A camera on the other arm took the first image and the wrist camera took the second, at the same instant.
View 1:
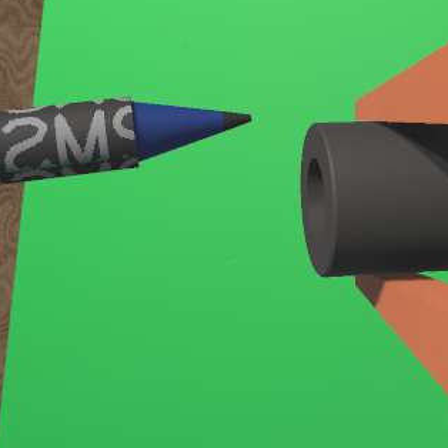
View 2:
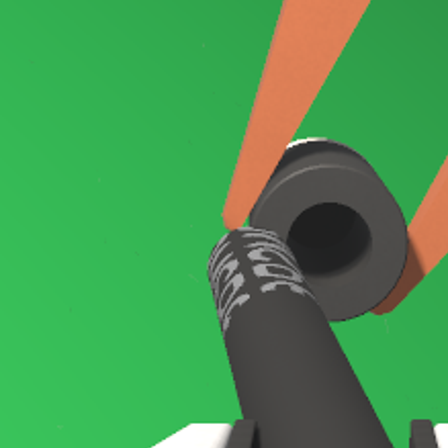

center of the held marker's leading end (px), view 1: [250, 118]
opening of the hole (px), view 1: [315, 199]
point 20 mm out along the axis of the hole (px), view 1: [197, 203]
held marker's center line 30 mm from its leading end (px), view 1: [76, 138]
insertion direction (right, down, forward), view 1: [0.99, -0.02, 0.12]
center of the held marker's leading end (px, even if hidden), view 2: [239, 238]
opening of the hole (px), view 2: [329, 245]
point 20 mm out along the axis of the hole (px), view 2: [337, 269]
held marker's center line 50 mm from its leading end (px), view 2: [273, 328]
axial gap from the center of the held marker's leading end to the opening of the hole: 10 mm
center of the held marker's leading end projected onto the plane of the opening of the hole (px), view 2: [239, 227]
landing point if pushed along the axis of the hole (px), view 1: [307, 116]
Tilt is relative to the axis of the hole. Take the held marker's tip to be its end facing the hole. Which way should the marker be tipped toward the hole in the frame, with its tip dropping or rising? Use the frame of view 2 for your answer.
dropping
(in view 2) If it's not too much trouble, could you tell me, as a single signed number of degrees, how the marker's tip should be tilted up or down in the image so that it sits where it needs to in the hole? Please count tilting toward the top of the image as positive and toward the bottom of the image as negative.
-2°
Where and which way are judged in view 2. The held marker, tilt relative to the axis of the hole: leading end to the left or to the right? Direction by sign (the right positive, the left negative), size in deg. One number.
-5
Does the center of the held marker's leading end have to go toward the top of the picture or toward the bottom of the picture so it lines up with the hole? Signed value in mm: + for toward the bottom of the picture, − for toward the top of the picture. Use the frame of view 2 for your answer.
3
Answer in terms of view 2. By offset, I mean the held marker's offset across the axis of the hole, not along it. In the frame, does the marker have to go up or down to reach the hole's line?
It has to go down in the frame.
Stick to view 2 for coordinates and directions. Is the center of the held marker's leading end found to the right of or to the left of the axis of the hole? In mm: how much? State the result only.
left, 14 mm
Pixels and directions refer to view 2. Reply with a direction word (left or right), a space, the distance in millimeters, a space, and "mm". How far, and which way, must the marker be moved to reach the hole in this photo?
right 14 mm
